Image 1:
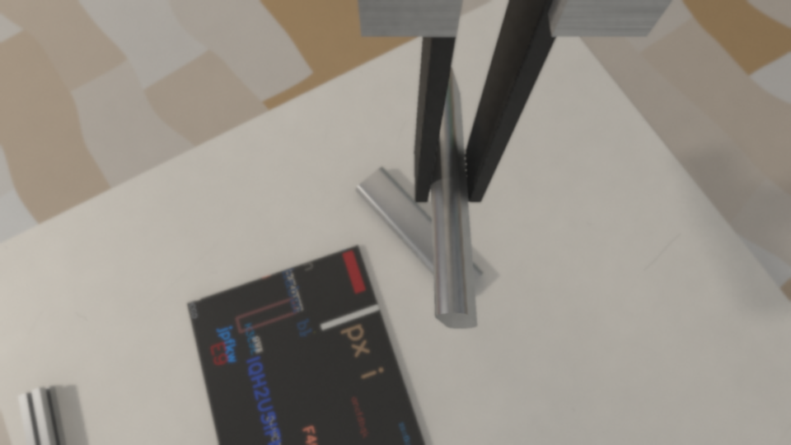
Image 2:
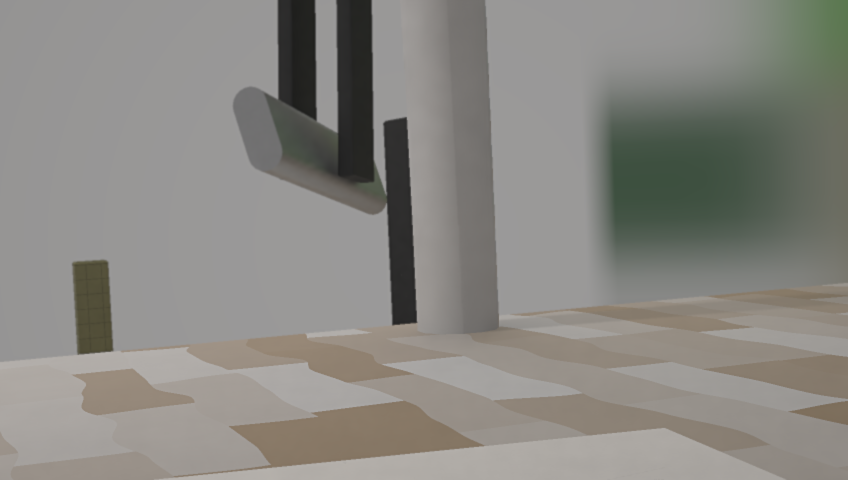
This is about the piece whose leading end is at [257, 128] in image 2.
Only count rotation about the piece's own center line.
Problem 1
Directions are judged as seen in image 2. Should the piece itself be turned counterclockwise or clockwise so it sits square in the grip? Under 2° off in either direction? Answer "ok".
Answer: Clockwise
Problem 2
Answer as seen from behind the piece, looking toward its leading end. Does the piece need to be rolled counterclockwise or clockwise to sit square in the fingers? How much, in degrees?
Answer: 19° counterclockwise
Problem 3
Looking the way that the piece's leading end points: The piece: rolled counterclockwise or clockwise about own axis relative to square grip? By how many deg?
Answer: 19° clockwise
